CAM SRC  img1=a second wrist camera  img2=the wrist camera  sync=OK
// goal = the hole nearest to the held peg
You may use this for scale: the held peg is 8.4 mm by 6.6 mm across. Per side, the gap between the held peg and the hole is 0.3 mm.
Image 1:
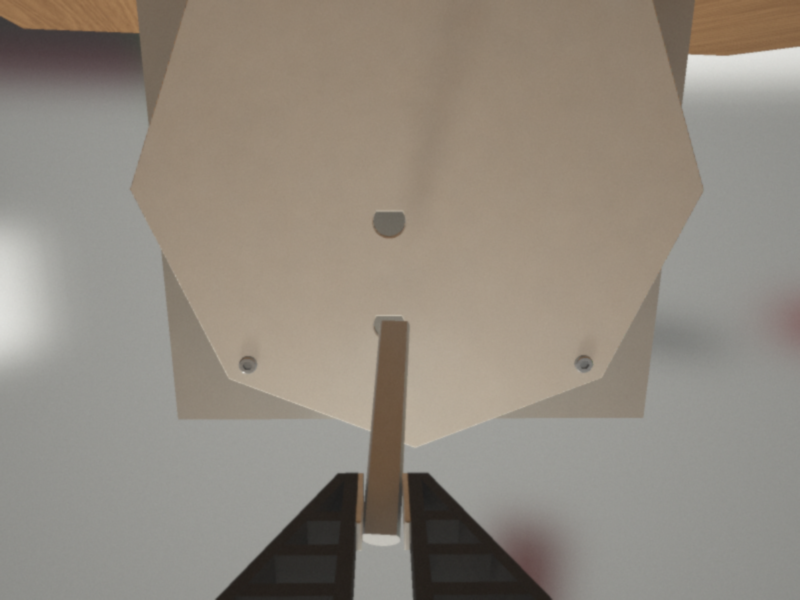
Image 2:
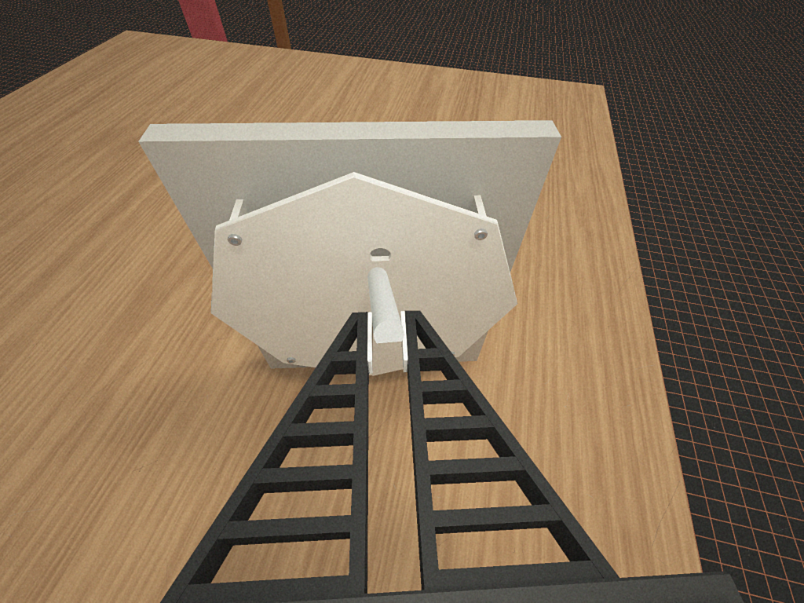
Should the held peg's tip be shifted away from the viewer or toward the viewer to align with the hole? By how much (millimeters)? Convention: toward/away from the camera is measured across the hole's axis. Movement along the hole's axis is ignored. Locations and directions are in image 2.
Toward, 2.8 mm
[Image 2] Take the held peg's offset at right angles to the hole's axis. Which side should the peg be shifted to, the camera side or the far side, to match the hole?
The camera side, 2.8 mm.
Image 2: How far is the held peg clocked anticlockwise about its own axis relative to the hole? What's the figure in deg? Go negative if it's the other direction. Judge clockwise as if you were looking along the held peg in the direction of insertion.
0
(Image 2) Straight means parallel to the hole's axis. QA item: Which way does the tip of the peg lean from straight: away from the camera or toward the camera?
The tip leans 34° away from the camera.
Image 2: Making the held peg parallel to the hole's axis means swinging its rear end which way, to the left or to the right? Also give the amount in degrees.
Left, 3°
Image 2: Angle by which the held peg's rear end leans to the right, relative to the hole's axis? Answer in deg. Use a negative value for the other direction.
3
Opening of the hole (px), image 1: (389, 325)
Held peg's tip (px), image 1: (394, 326)
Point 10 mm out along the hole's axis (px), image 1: (389, 336)
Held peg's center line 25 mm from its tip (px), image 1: (389, 405)
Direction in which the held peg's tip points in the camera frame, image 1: [0.06, -0.76, 0.65]
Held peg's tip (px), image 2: (377, 276)
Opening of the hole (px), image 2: (380, 256)
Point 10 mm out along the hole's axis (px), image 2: (380, 273)
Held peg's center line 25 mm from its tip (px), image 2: (381, 296)
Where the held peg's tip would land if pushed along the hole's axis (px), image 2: (377, 260)
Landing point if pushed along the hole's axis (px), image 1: (394, 316)
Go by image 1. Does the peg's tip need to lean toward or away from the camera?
It needs to lean away from the camera.
